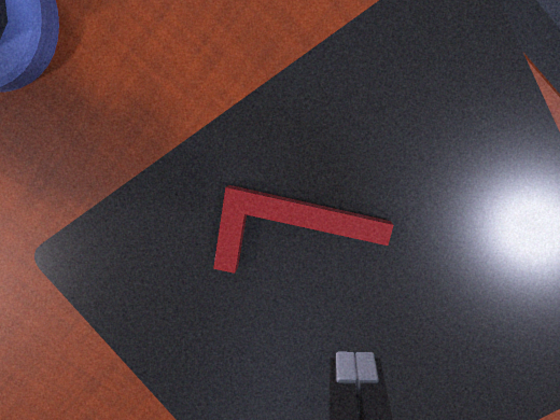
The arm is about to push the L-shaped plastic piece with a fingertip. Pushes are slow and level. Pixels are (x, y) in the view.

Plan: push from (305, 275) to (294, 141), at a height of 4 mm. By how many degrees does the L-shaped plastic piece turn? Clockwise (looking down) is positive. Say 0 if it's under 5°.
-41
